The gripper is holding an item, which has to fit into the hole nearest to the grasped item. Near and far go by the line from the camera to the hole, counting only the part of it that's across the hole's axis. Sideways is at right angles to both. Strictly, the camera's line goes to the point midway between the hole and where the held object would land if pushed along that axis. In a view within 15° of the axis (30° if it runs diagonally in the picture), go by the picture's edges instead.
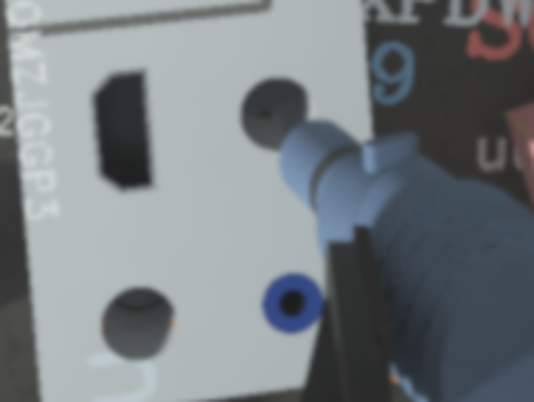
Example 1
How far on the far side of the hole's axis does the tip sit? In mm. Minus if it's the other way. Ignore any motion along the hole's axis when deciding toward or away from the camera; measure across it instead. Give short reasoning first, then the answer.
Tip at (314, 156), hole at (277, 113)
Gap along the axis ≈ 11.1 mm
Pushed straight in, it lands at (303, 132)
Its miss has a component of 27.4 px away from the camera
Scale that way ≈ 6.25 px/mm
Offset = 27.4 / 6.25 = 4.4 mm
Answer: 4.4

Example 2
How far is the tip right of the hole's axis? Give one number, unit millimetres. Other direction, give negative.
2.8

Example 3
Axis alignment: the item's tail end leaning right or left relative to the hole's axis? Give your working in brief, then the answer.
Tip at (314, 156)
50 mm back along its center line: (477, 304)
If it were straight, that would be at (387, 323)
The difference has a component of 90.9 px right
At about 9.46 px/mm, that's 90.9 / 9.46 = 9.6 mm
Its tail end leans asin(9.6 / 50) = 11° that way, so its tip points left
Answer: Right

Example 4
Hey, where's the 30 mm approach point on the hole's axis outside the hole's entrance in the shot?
(304, 185)
